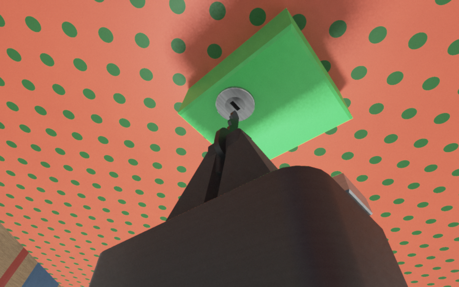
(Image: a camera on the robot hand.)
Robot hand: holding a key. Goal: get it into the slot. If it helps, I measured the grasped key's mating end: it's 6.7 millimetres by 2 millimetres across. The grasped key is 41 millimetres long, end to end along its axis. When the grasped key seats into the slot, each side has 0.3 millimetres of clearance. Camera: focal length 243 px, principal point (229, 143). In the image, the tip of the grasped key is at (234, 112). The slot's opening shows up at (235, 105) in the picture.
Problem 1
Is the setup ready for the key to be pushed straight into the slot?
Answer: Yes. It's lined up and straight, so push it straight in.
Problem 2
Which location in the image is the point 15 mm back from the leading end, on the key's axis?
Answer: (232, 127)
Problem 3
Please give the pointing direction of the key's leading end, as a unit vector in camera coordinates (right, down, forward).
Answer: [0.10, -0.66, 0.75]
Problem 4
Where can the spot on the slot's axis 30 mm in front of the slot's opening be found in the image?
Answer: (230, 136)
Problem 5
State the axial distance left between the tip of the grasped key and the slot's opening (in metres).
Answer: 0.007 m
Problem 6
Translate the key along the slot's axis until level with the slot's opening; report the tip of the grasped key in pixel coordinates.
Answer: (235, 105)
